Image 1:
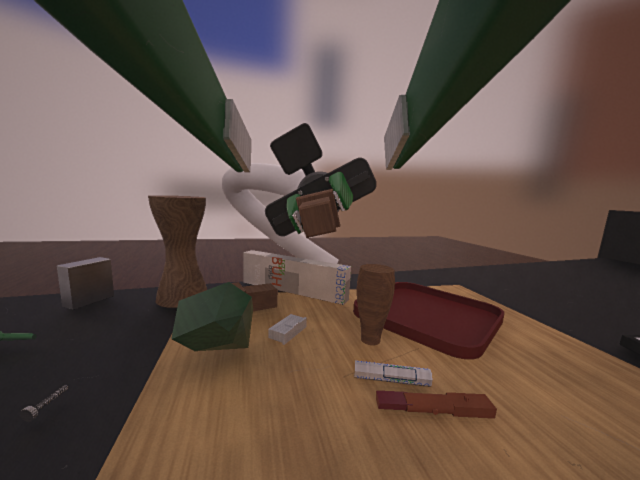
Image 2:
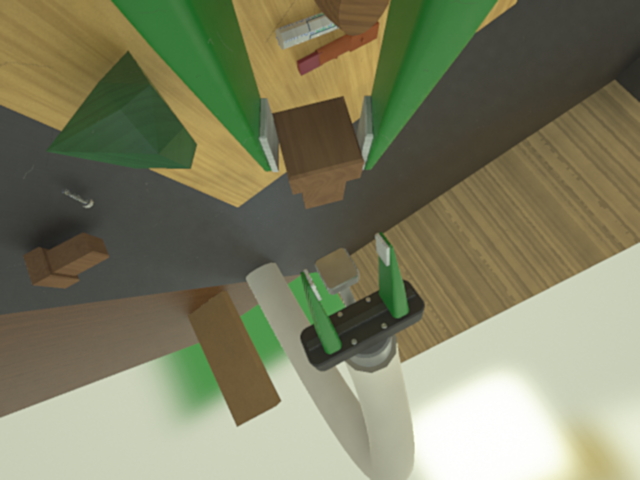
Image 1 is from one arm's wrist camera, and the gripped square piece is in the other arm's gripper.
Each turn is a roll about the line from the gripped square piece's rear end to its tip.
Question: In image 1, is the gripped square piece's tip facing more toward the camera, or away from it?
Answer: Toward

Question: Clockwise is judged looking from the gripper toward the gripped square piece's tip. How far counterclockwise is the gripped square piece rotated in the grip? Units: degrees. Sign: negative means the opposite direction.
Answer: 14

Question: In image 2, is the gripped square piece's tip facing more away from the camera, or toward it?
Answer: Away

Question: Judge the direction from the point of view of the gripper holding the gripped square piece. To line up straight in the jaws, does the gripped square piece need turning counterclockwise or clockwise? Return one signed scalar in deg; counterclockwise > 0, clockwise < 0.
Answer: -14
